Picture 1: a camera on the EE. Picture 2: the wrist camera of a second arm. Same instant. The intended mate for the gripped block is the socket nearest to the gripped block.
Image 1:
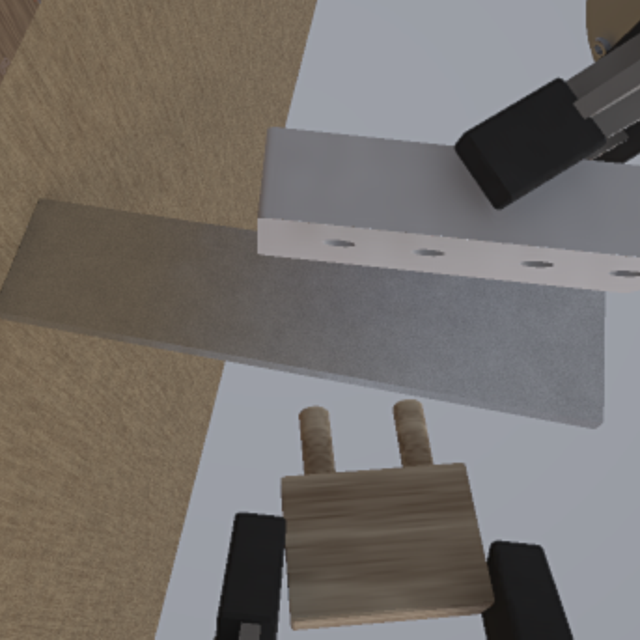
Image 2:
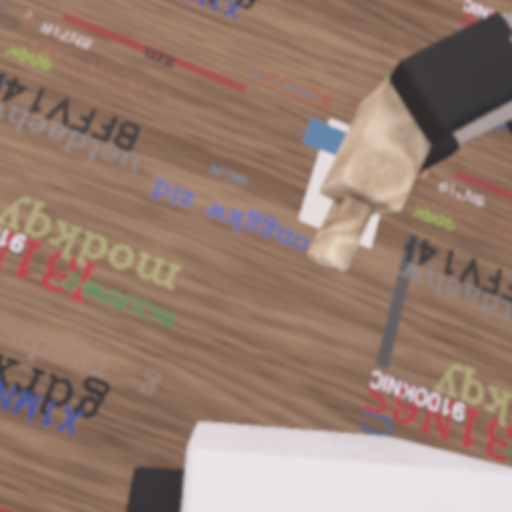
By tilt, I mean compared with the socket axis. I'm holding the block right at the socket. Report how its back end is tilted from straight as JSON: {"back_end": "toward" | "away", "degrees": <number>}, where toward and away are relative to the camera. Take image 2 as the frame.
{"back_end": "toward", "degrees": 7}
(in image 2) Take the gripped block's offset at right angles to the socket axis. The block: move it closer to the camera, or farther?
Closer
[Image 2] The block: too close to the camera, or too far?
Too far
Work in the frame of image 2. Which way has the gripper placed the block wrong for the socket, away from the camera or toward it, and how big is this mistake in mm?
Away from the camera, 2 mm.
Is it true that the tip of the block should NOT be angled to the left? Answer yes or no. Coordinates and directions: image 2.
yes
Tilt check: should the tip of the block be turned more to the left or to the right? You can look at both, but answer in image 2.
right
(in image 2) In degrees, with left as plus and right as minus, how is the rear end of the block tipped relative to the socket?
-23°
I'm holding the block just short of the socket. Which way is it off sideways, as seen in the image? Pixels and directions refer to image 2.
Left.
